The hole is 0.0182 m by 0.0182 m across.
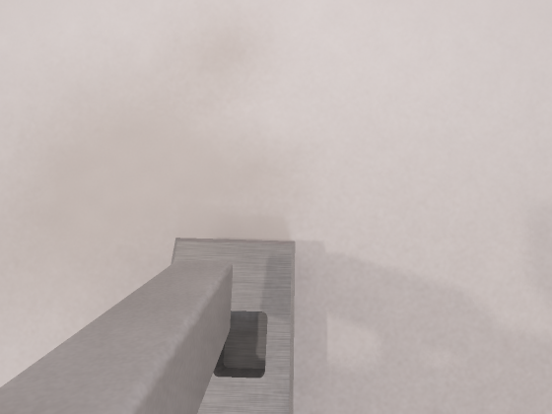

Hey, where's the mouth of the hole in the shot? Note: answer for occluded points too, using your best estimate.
(241,342)
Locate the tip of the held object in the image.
(200,296)
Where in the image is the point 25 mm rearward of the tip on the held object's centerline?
(174,331)
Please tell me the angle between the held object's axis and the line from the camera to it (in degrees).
17.7
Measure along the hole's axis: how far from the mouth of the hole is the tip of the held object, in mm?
Unclear when looking along the axis: probably 30 to 48 mm. A side view would settle it.
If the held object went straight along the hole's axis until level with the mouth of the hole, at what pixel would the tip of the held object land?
(222,301)
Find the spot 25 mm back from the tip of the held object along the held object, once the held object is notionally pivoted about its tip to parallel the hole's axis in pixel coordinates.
(179,292)
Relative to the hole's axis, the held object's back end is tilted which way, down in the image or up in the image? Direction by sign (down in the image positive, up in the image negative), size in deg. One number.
+15.6
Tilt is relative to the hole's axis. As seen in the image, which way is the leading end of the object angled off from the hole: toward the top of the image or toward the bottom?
top
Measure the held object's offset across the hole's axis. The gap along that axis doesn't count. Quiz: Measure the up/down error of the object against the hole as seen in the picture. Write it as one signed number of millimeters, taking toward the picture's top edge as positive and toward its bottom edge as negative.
+12.0 mm
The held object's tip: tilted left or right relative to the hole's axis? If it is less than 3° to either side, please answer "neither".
neither
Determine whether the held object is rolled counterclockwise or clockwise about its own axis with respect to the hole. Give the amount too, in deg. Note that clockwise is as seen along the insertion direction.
1.5° counterclockwise
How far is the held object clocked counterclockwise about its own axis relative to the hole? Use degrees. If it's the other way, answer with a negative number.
+1.5
